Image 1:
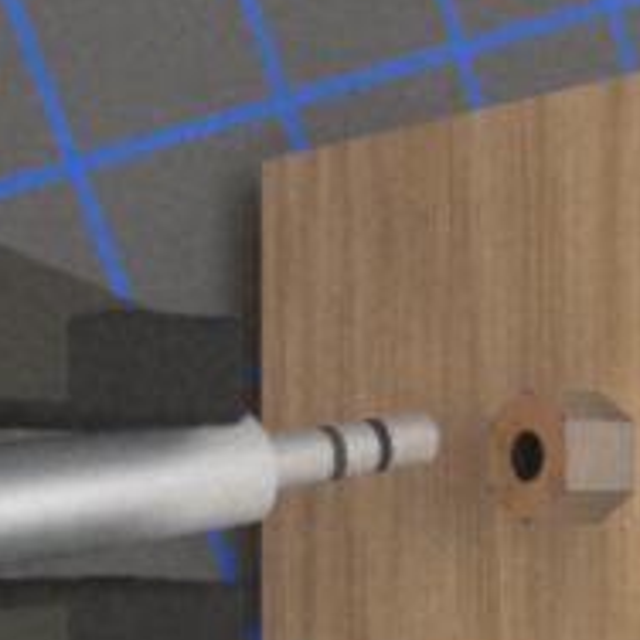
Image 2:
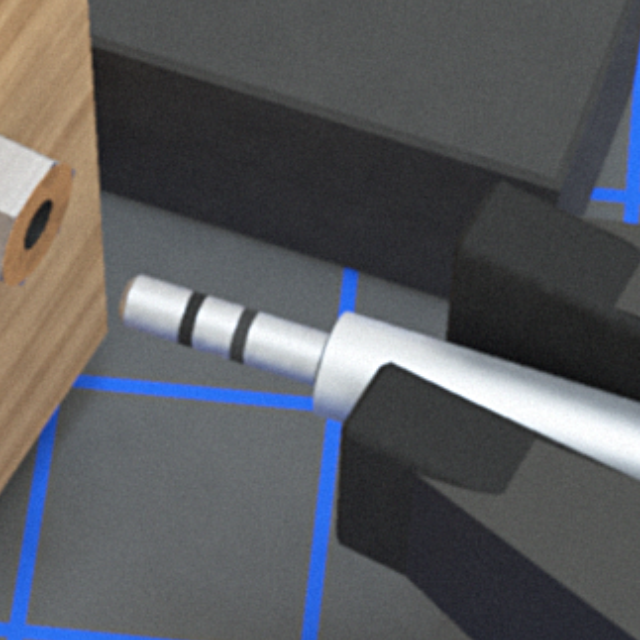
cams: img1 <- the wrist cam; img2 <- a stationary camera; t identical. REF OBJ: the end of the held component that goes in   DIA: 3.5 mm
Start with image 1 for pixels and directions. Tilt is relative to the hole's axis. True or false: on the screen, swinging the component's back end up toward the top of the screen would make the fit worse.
False
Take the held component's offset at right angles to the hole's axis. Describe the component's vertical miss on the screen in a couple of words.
Too far up
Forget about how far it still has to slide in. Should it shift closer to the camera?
Yes
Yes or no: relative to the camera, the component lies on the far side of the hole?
Yes
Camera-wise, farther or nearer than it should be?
Farther
